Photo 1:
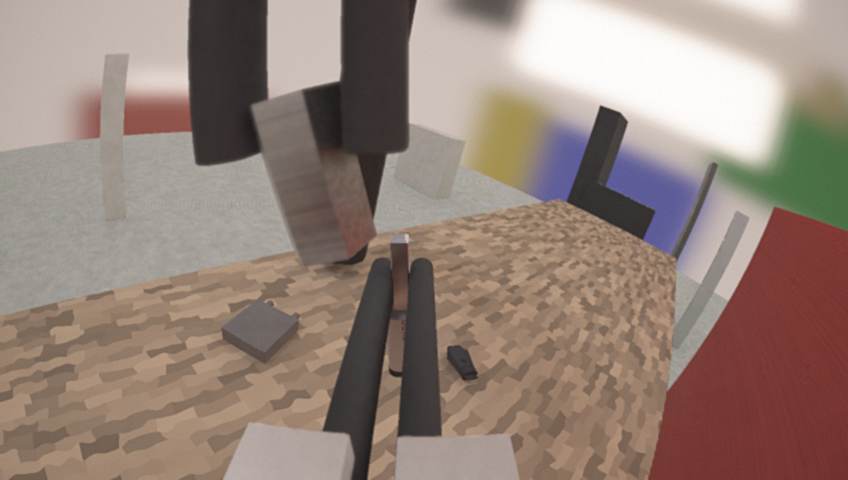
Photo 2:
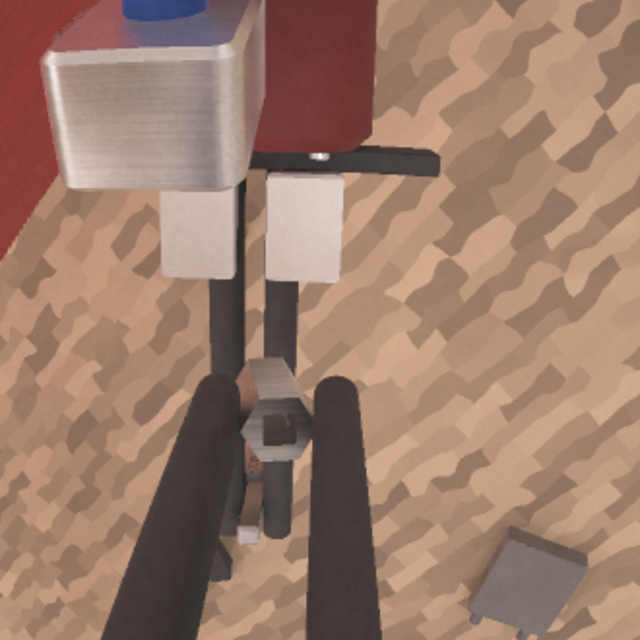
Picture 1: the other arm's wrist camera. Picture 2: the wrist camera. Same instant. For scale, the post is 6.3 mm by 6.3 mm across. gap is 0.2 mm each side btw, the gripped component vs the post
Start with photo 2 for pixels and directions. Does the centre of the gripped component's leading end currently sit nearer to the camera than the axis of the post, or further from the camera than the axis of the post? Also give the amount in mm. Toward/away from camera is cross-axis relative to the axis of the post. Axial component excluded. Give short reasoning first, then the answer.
Photo 2: leading end at [265, 385], post at [247, 537]
Photo 1: leading end at [334, 244], post at [399, 236]
Let g be the gap along the axis, d the offset away from photo 2's camera, and s the offset to the right in photo 2
s ≈ -3.3 mm
In photo 2 it looks -35.0 mm out along the axis: 0.54 g + 0.84 d + 0.01 s = -35.0
In photo 1 it looks -1.1 mm out along the axis: 0.9 g + 0.43 d + 0.11 s = -1.1
Solving: g = 27.5 mm, d = -59.3 mm
Final answer: 59.3 mm nearer

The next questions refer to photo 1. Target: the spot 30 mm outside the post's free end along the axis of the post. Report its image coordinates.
[396, 151]

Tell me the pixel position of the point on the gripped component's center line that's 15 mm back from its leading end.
[309, 161]

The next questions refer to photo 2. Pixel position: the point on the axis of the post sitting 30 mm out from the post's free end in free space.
[237, 596]

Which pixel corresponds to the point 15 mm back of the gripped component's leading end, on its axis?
[273, 409]

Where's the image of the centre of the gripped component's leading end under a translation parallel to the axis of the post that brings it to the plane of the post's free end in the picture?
[273, 351]

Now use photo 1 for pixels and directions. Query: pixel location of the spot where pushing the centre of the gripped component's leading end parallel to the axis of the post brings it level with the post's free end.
[352, 358]
